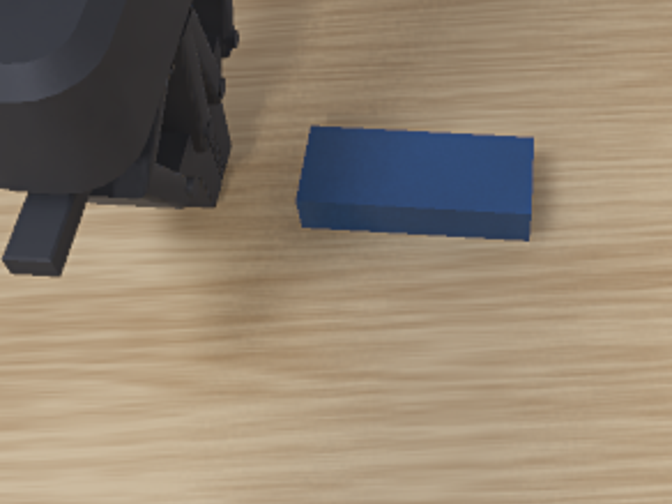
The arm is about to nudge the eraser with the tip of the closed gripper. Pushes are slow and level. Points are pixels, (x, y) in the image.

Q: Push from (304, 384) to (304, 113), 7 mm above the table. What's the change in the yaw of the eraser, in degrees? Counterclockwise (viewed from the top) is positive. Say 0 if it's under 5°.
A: -53
